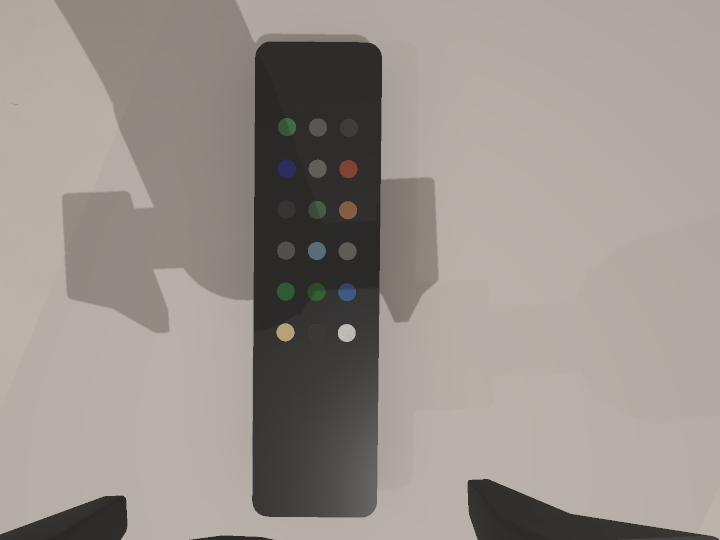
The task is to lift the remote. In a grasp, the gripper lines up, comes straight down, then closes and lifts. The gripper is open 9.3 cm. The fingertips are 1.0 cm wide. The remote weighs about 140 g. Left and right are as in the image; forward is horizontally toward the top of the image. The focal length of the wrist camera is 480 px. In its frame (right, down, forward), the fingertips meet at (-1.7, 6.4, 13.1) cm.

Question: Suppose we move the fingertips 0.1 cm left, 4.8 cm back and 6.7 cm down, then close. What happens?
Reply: The fingers miss it, and close on air.

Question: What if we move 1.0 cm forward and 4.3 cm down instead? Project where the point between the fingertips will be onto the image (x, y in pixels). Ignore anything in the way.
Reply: (312, 416)

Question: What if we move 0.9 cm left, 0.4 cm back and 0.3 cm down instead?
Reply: (267, 512)

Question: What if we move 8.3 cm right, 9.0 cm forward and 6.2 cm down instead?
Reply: (526, 200)

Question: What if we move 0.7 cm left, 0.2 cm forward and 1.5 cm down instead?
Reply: (279, 472)
